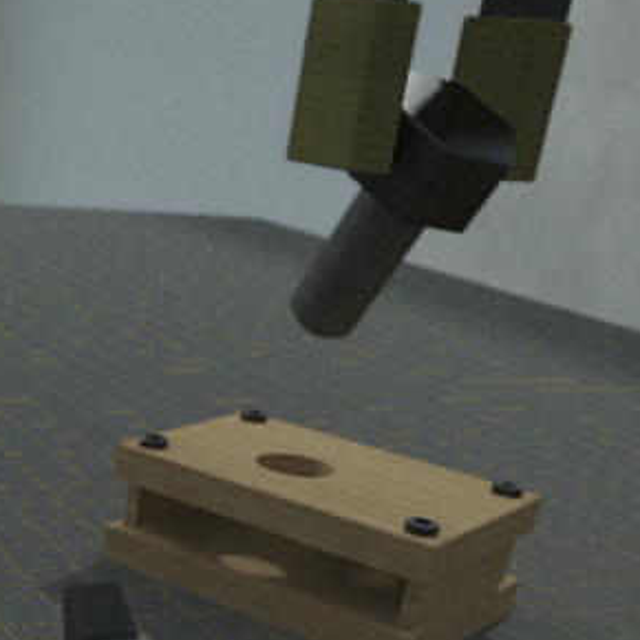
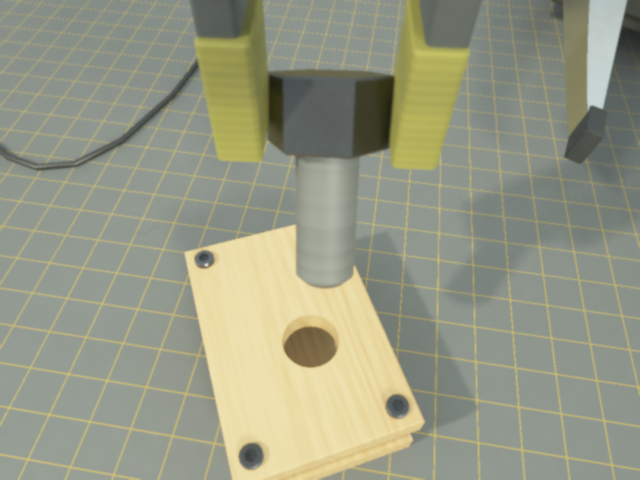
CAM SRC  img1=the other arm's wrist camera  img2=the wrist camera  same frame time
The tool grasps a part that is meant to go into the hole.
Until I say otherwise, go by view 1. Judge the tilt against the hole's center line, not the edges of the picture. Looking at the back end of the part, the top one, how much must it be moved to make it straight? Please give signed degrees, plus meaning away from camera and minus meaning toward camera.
+24°
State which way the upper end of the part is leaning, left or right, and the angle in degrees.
Right, 21 degrees
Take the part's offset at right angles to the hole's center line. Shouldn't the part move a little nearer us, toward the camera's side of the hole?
No
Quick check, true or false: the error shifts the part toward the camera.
True
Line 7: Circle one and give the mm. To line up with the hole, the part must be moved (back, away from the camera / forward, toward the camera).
Back, away from the camera, 3.4 mm
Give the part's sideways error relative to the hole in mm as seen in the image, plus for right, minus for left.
-1.0 mm
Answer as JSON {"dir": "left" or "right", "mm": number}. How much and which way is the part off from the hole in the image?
{"dir": "left", "mm": 1.0}
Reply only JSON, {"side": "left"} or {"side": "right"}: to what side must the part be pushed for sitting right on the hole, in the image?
{"side": "right"}
